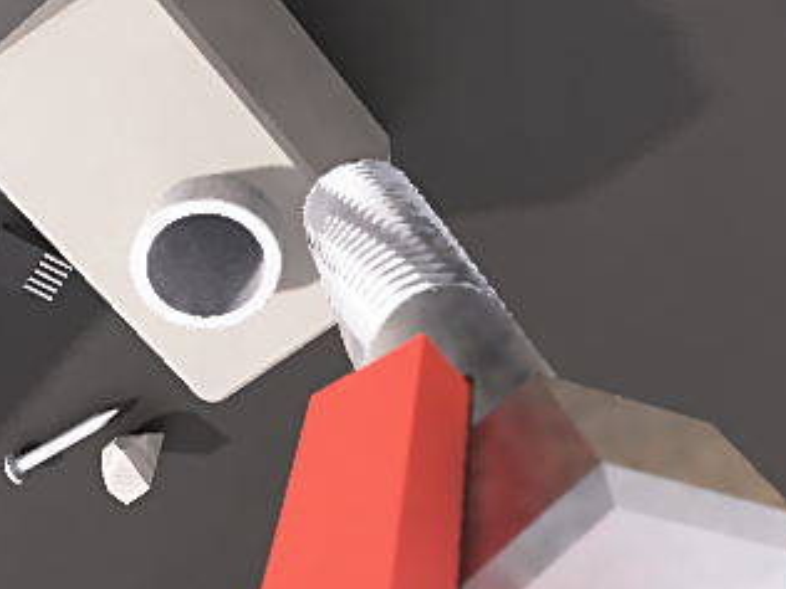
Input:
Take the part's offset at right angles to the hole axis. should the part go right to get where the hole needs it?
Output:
no
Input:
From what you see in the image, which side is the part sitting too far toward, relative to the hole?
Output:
The right
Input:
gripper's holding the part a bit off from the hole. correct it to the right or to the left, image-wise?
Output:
to the left
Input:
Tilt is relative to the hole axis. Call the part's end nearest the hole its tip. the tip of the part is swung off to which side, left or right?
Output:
left
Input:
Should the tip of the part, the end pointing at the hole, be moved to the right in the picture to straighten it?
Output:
Yes
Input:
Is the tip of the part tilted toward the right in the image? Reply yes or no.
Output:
no
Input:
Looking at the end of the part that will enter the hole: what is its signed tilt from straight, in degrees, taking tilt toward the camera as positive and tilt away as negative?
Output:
-9°
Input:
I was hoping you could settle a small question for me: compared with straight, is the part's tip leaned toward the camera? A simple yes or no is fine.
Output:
No
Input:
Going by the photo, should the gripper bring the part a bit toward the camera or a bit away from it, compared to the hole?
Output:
A bit away from the camera, 20.1 mm.
